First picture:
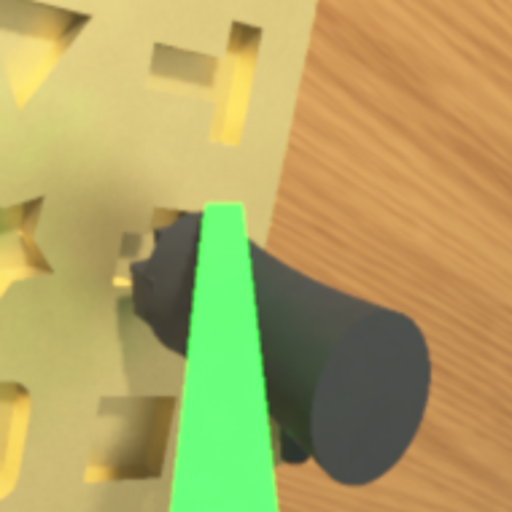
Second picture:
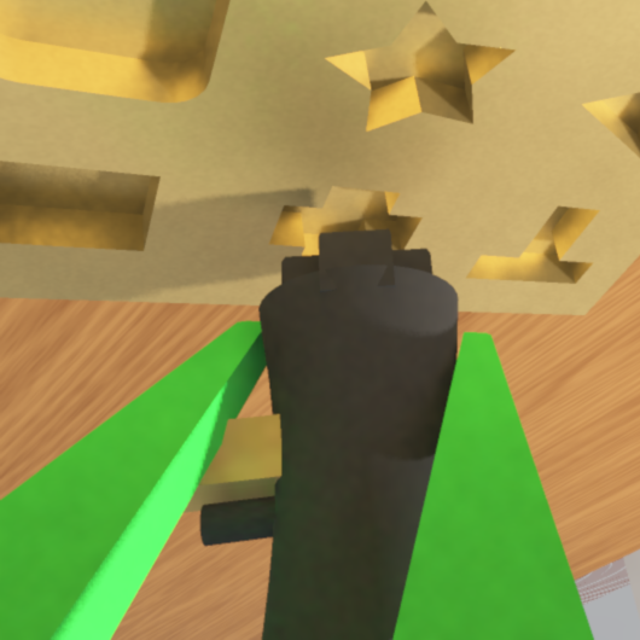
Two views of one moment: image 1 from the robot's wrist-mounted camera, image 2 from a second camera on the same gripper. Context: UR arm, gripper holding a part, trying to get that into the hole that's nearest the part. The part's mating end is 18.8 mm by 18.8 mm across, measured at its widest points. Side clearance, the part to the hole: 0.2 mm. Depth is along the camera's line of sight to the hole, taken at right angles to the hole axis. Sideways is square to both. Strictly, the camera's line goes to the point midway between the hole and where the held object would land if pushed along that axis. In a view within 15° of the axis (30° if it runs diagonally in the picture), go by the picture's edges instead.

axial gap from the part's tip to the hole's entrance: 8.1 mm
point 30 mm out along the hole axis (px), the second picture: (377, 426)
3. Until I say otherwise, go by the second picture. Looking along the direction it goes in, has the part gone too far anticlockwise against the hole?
Yes
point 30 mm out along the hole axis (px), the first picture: (266, 309)
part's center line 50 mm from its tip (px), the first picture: (370, 398)
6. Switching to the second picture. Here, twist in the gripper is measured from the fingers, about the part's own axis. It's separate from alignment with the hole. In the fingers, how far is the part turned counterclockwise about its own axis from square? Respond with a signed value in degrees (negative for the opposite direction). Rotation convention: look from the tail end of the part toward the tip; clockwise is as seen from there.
-4.3
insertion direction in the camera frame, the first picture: [-0.55, -0.24, 0.80]
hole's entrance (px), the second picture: (346, 230)
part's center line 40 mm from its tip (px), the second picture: (376, 563)
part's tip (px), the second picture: (359, 270)
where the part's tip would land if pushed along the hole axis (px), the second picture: (351, 221)
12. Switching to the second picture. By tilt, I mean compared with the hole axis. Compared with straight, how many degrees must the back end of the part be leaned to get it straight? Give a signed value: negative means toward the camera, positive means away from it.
+2.2°
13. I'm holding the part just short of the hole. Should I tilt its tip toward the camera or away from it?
Toward the camera.
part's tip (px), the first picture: (178, 273)
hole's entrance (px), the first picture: (165, 262)
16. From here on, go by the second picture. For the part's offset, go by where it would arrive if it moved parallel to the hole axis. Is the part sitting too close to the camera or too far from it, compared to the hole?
Too close
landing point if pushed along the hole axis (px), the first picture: (154, 261)
